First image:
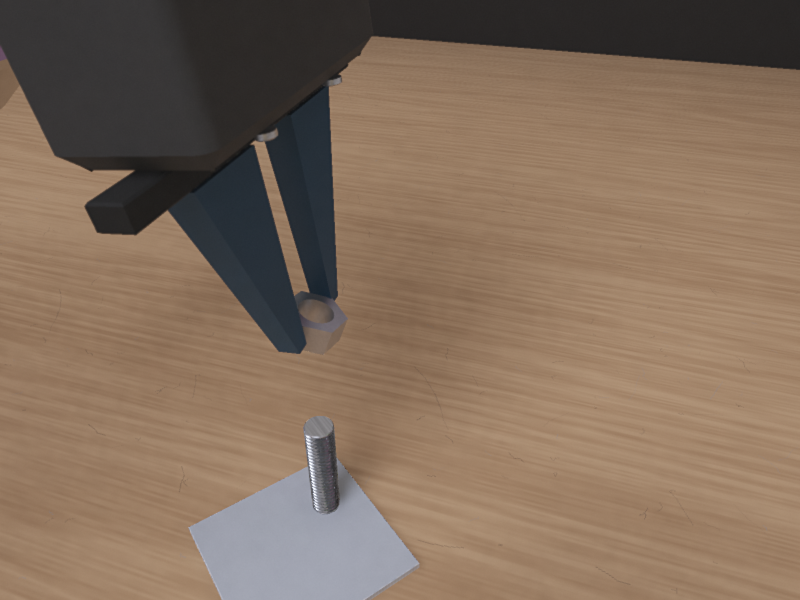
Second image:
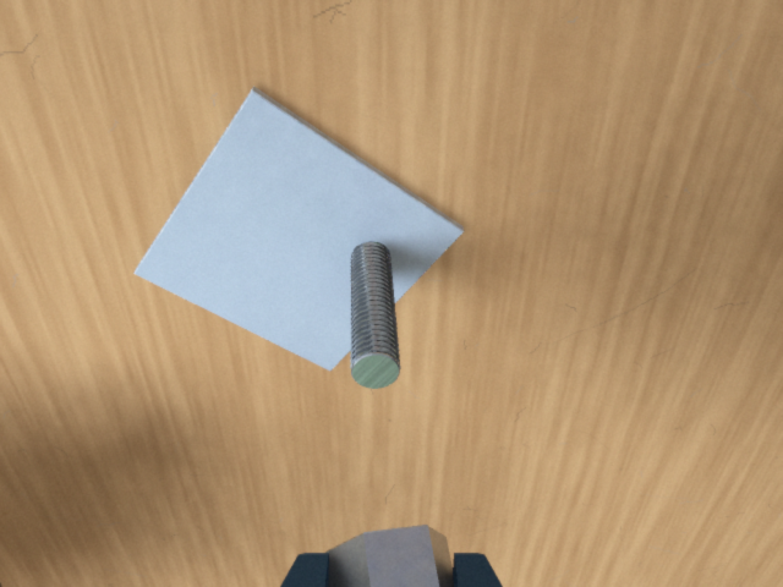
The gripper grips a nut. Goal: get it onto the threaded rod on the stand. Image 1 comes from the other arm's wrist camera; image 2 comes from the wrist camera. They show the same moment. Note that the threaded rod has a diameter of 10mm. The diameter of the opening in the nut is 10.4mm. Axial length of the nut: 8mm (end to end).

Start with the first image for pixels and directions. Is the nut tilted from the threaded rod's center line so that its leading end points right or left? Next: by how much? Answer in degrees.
19.6° left
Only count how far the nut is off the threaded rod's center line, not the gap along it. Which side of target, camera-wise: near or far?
Far.
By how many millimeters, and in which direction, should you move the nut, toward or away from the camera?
1 mm toward the camera
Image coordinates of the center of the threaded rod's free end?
(318, 426)
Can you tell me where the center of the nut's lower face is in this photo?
(308, 333)
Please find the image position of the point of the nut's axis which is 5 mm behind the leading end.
(312, 320)
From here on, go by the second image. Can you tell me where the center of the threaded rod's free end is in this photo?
(375, 372)
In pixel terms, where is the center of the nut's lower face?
(386, 542)
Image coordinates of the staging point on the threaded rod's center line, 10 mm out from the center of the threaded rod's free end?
(377, 410)
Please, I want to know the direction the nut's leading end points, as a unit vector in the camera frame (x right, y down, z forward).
[-0.16, -0.82, 0.55]
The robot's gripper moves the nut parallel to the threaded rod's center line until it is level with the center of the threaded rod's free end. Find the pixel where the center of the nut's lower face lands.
(378, 369)
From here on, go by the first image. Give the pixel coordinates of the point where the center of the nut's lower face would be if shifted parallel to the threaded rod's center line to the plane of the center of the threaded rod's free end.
(317, 424)
